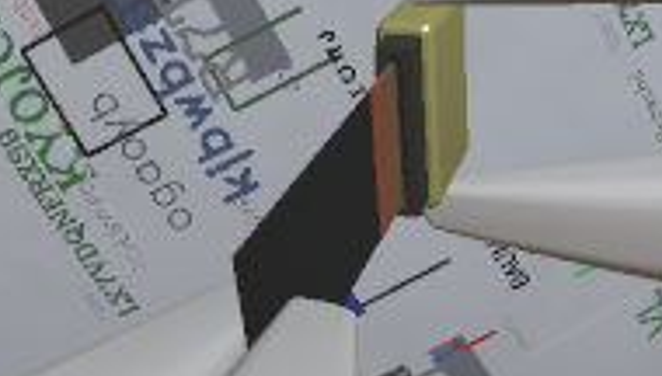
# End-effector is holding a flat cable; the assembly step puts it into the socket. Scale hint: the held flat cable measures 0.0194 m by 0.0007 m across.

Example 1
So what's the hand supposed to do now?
It's lined up and straight, so slide it straight in.
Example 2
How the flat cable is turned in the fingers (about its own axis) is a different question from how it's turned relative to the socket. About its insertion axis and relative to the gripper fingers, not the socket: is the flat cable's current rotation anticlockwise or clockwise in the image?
anticlockwise
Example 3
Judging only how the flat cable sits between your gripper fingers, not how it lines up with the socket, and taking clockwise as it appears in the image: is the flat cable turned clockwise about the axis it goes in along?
No
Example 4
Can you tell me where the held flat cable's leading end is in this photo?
(396, 135)
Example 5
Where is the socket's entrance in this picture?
(396, 134)
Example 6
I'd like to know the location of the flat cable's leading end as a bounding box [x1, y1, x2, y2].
[390, 64, 403, 202]
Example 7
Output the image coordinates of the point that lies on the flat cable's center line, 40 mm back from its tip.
(284, 299)
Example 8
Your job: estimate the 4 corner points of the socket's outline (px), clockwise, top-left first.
(387, 59), (398, 60), (407, 205), (396, 204)
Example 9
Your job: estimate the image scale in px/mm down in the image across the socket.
7.2
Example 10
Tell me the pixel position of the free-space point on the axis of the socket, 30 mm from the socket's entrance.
(318, 248)
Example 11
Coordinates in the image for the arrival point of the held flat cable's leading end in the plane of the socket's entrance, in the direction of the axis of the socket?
(396, 134)
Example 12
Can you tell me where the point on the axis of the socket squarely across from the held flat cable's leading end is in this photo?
(396, 135)
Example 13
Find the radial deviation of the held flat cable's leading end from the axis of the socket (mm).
0.0 mm
